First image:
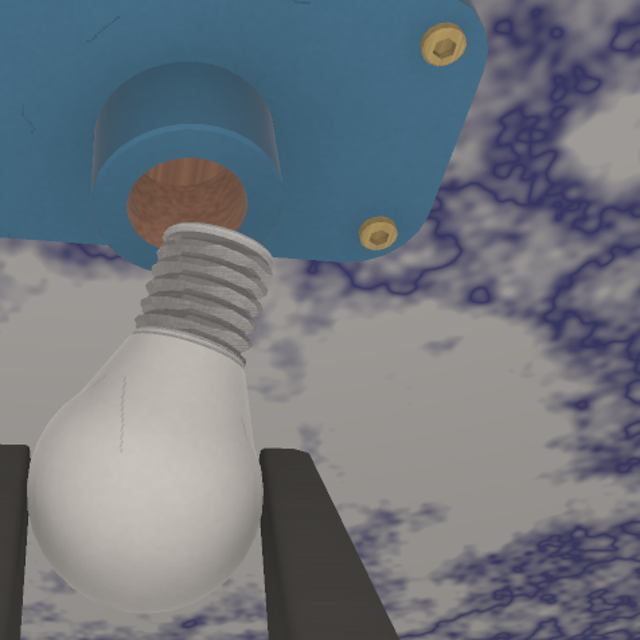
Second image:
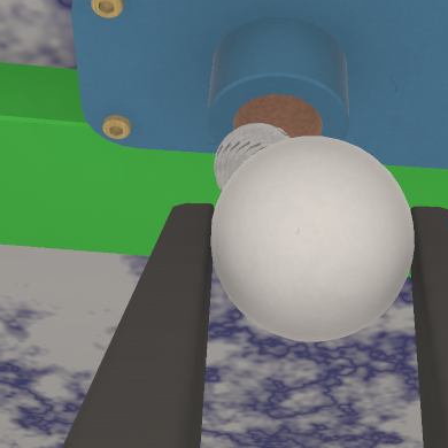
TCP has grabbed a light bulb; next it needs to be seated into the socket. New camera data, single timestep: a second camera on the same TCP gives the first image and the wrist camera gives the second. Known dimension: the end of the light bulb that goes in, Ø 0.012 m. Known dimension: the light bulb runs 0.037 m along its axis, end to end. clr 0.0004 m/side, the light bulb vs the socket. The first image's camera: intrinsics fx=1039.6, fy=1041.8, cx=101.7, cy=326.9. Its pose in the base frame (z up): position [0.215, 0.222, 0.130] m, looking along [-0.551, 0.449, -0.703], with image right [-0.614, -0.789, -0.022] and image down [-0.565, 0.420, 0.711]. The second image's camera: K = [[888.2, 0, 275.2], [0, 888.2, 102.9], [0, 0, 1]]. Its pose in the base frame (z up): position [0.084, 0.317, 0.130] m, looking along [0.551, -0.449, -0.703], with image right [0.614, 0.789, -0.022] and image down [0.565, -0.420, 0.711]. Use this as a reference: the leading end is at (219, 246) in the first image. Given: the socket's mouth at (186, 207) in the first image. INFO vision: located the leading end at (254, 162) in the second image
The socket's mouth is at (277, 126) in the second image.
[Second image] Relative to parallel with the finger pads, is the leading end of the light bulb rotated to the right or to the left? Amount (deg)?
17° left
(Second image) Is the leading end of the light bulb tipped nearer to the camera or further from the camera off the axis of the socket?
Further
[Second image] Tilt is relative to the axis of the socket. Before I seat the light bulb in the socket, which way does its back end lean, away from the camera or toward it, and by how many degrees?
Toward the camera, by 30 degrees.
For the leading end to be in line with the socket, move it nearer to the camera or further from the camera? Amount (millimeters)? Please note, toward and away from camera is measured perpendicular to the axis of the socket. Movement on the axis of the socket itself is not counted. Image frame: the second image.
0 mm
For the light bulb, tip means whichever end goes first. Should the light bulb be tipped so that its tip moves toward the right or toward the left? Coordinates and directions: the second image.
Its tip should move toward the right.
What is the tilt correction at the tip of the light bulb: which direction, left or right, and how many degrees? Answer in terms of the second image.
Right, 16°
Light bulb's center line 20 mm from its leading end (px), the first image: (162, 433)
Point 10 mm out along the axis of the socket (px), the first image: (190, 270)
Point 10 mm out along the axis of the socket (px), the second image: (276, 180)
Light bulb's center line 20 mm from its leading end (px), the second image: (296, 217)
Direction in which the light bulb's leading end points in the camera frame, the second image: [-0.27, -0.26, 0.93]
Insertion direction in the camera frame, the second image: [0.02, -0.71, 0.70]
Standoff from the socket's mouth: 7 mm
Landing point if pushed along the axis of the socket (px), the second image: (256, 127)
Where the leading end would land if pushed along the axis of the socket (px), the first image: (216, 205)
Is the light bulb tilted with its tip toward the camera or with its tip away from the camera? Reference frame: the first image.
It's tilted 28° with its tip toward the camera.
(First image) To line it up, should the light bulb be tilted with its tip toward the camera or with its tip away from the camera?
Tilt it 28° with its tip away from the camera.
